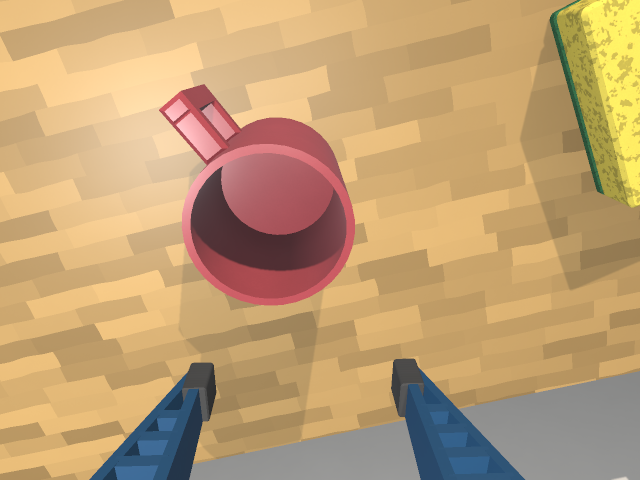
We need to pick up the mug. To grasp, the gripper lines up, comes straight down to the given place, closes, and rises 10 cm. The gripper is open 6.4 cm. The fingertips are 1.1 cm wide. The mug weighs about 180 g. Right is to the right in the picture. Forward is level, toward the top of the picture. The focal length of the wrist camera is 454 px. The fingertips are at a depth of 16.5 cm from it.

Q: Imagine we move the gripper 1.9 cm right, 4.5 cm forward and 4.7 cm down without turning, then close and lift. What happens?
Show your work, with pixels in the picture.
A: Open fingertips: (270, 215) and (422, 214)
Their height above the table: 7.5 cm
Way in: clear.
The fingers overlap it by 0.6 cm from their tips.
Width at the pads: 0.5 cm
Once gripped, the pads press on it about 5° from head-on.
Weight: about 180 g
Center of mass: (267, 188), 3.7 cm horizontally from the middle of where it's gripped
The pads can hold that.
Answer: It's held firmly, and lifts cleanly.

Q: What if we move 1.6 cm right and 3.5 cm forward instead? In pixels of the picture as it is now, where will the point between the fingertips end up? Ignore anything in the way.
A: (349, 290)

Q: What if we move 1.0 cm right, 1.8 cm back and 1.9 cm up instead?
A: (335, 454)
